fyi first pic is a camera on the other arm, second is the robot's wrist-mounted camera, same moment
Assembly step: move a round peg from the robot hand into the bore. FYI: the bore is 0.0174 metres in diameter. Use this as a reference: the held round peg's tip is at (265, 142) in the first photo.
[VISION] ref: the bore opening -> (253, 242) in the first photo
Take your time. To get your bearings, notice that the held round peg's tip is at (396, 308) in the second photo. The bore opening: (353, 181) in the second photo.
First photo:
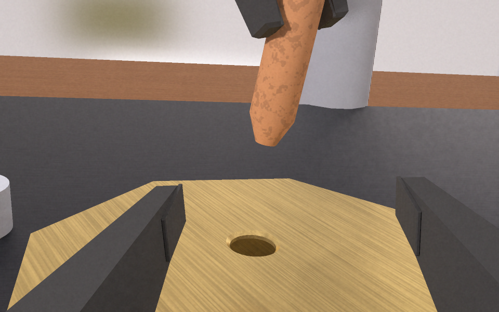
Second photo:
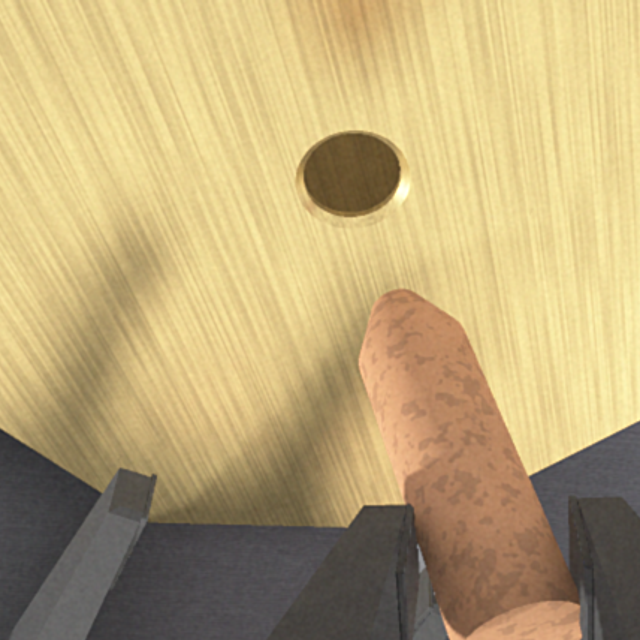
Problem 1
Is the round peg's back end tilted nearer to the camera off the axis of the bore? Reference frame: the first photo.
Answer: No
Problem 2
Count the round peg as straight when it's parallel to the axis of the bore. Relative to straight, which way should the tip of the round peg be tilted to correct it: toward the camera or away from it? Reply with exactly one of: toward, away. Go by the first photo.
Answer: away
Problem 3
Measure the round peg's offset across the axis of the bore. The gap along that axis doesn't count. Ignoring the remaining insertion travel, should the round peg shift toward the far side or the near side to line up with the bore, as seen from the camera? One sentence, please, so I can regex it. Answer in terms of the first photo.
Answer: It should shift toward the near side.
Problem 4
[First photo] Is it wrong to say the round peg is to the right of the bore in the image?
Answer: No
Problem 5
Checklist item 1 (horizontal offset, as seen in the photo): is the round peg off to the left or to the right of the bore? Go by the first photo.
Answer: Right
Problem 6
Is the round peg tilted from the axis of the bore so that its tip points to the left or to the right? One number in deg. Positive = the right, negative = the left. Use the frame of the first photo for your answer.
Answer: -8.0
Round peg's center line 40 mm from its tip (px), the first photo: (292, 30)
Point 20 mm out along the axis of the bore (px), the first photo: (257, 193)
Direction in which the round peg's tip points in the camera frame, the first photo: [-0.21, 0.93, 0.29]
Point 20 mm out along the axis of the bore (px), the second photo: (363, 253)
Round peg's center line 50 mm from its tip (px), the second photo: (501, 582)
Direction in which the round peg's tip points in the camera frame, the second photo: [-0.26, -0.74, 0.62]
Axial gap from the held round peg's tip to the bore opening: 37.9 mm
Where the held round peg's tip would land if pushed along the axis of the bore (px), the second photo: (371, 163)
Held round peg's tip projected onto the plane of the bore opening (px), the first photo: (257, 237)
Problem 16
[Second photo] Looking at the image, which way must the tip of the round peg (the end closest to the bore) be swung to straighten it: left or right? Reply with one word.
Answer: right
